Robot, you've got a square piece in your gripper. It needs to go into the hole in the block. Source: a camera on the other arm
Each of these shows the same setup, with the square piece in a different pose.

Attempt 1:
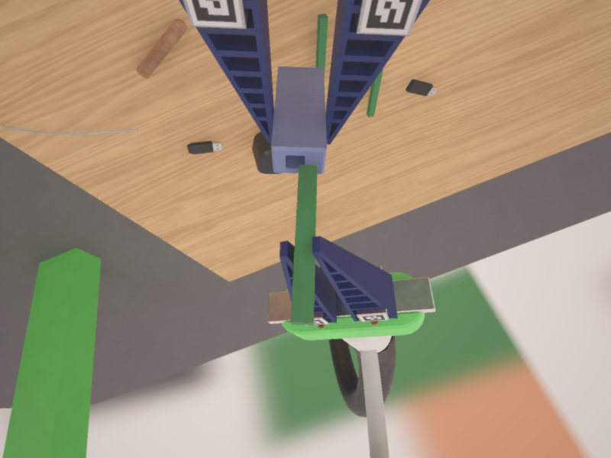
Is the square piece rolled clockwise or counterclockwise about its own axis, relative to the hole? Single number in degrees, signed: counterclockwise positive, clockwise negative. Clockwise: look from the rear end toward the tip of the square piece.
2
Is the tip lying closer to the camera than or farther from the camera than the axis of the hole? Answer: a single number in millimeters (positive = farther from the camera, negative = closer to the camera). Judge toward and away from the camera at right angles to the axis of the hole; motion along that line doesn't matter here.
4.7
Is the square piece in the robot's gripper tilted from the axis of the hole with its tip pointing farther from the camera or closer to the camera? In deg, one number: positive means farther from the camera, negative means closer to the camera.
-7
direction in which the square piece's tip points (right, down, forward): [0.03, -0.91, 0.41]
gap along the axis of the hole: 0.8 mm

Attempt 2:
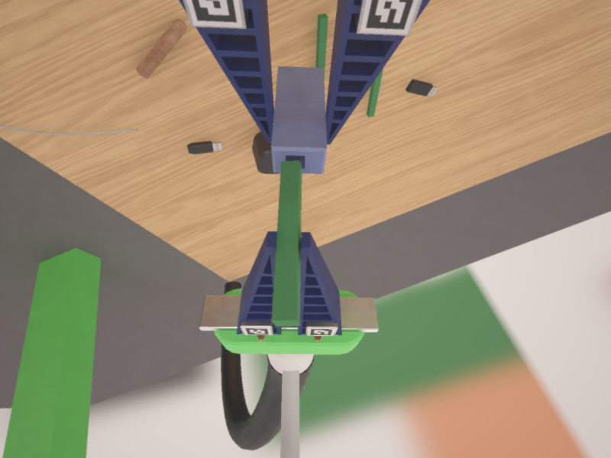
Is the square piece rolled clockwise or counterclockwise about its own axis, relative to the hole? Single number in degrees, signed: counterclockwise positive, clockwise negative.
8
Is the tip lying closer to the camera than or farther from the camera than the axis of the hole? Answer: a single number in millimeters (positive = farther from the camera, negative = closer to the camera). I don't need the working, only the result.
0.3
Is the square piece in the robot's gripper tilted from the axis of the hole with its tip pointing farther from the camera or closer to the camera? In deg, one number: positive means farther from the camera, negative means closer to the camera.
0
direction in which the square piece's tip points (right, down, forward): [0.00, -0.86, 0.51]
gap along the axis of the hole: 3.0 mm

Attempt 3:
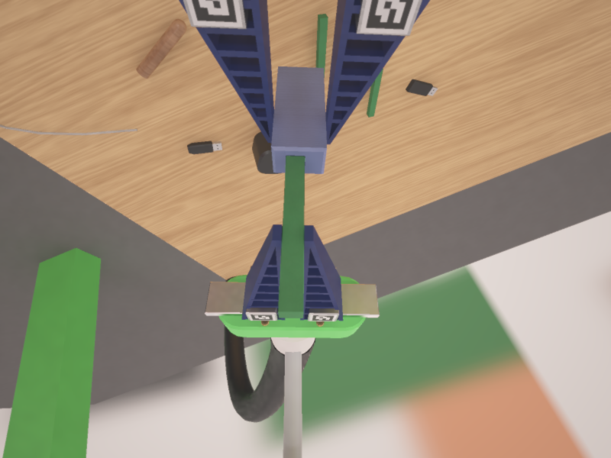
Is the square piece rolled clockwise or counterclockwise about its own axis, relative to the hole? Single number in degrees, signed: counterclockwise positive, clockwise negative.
0
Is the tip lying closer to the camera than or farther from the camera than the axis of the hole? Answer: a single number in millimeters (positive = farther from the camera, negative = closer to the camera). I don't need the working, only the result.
0.0
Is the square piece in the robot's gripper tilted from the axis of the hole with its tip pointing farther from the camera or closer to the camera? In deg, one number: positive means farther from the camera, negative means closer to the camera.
0
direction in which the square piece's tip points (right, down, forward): [0.00, -0.86, 0.51]
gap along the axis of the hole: 0.1 mm

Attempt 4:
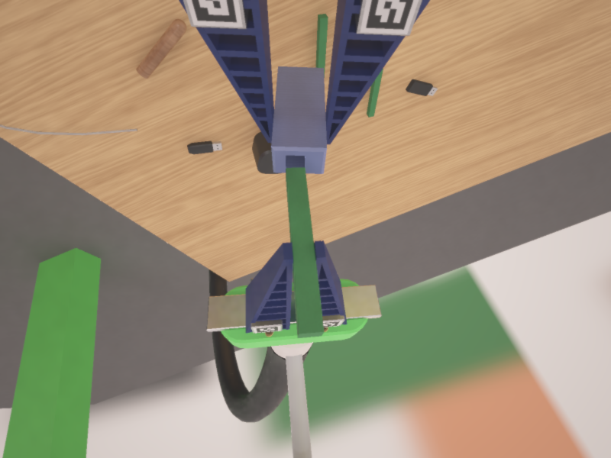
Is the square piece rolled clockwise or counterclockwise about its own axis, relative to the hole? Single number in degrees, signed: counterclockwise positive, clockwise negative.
-2
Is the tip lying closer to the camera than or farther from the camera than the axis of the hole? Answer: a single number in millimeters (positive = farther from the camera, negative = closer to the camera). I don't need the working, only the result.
0.1
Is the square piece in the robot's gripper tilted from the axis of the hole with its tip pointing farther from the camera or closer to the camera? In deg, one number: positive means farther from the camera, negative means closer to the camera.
-2
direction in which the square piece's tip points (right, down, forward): [-0.10, -0.87, 0.48]
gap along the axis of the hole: 7.0 mm

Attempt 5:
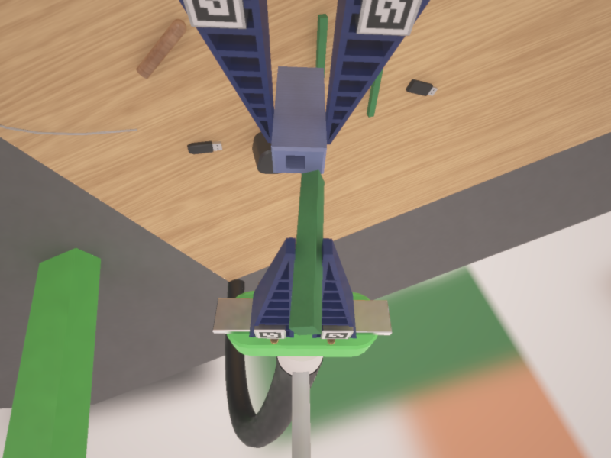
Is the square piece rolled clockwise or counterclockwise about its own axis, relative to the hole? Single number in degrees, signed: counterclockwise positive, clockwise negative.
22
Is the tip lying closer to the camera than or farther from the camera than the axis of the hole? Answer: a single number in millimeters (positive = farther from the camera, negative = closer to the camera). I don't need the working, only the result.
3.8
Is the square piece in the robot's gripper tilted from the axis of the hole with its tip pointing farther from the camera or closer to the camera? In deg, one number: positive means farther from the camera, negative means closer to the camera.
5
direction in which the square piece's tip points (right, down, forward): [0.05, -0.81, 0.58]
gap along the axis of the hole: 6.4 mm

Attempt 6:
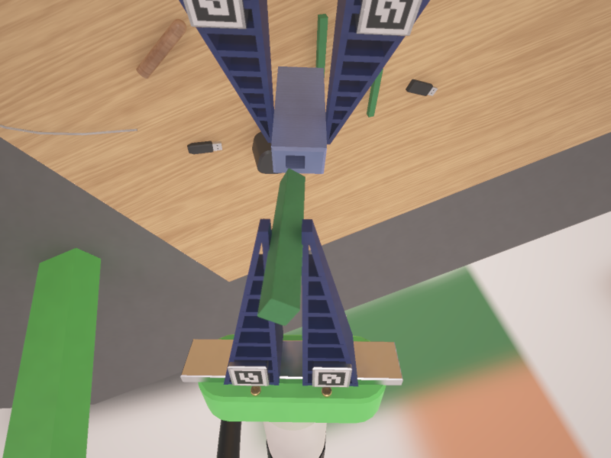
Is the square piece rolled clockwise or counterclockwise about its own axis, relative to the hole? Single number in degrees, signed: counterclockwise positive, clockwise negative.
-28
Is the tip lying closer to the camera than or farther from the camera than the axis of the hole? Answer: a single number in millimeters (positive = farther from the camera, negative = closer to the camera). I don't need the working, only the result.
-1.3
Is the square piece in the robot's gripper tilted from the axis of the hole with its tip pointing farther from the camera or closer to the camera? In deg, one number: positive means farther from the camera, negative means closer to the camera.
22
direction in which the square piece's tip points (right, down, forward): [0.01, -0.61, 0.79]
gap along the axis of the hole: 11.8 mm
